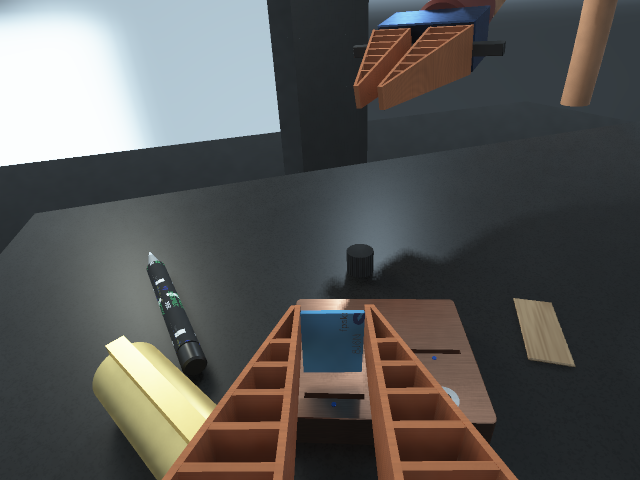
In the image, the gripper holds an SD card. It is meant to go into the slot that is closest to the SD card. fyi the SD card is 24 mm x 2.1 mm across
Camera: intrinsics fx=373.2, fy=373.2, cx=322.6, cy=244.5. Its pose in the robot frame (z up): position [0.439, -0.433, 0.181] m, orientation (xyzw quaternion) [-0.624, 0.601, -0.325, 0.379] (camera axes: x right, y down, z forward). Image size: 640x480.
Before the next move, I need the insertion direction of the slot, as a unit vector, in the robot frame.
[0.00, 0.00, -1.00]
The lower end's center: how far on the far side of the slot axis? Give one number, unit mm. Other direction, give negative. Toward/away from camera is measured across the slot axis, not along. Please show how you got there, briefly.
Lower end at (332, 370), slot at (334, 396)
Gap along the axis ≈ 5.5 mm
Pushed straight in, it lands at (333, 379)
Its miss has a component of 16.4 px away from the camera
Scale that way ≈ 2.01 px/mm
Offset = 16.4 / 2.01 = 8.2 mm
Answer: 8.2
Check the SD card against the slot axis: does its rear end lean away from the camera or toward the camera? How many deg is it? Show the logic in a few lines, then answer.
If it were straight, the SD card would be seen about 41° from end-on
It's seen about 41° from end-on
Its rear end leans 41 - 41 = 0°
Answer: 0°
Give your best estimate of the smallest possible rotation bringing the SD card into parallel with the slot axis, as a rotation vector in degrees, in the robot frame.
[-2, 1, 0]
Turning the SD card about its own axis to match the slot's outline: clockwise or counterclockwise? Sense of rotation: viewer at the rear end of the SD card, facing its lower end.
Clockwise
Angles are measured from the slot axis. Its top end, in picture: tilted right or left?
right
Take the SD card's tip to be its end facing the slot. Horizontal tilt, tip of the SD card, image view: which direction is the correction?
Right
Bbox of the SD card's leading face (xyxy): [303, 368, 361, 372]
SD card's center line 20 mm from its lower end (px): (332, 335)
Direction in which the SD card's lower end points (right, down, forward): [0.01, 0.86, 0.51]
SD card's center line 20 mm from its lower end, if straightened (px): (330, 334)
